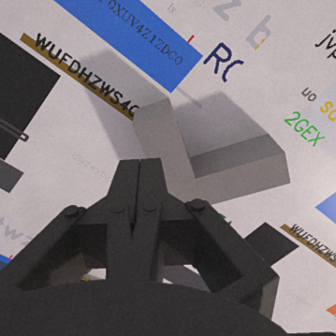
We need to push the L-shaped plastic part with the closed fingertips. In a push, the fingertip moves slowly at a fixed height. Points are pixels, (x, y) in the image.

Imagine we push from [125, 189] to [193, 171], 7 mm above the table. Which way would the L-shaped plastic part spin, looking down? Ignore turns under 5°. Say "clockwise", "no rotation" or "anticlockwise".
anticlockwise
